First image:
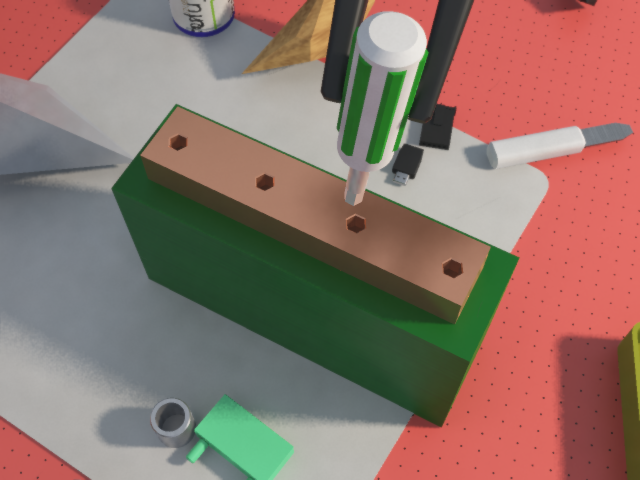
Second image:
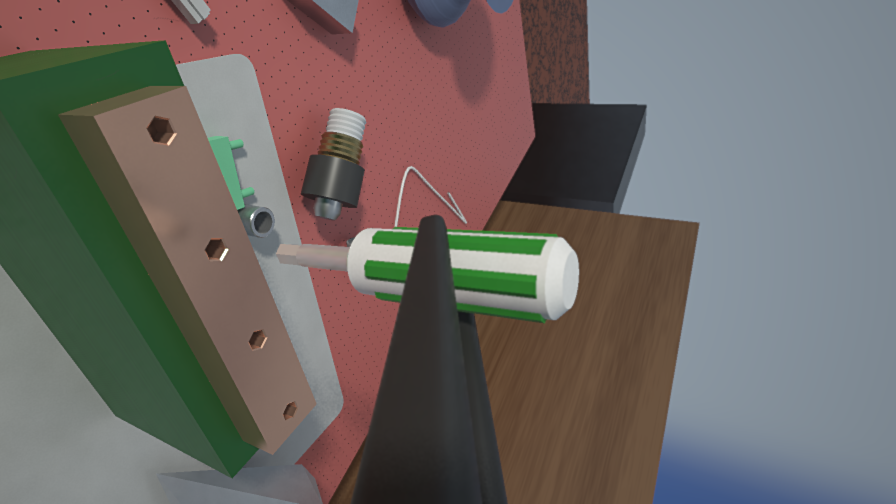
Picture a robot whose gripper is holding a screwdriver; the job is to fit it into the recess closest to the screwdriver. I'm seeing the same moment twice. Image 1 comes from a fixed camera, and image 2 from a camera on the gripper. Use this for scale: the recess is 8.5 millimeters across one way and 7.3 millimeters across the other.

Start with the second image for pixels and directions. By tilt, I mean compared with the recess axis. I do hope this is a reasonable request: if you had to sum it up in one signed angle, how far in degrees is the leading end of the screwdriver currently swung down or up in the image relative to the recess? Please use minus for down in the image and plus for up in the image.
-4°
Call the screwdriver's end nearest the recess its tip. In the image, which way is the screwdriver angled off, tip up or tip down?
Tip down
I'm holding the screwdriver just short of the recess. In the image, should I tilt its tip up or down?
Up
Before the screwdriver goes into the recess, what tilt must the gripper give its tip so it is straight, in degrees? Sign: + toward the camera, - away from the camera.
+4°
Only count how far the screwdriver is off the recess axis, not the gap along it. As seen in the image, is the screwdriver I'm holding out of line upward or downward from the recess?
upward
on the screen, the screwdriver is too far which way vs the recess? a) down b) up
b
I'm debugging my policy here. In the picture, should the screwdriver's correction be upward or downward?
Downward
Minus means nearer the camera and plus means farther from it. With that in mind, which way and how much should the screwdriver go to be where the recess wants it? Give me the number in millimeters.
-3.6 mm
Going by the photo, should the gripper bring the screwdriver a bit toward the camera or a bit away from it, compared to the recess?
A bit toward the camera, 3.6 mm.
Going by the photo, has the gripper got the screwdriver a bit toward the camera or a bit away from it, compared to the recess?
A bit away from the camera, 3.6 mm.
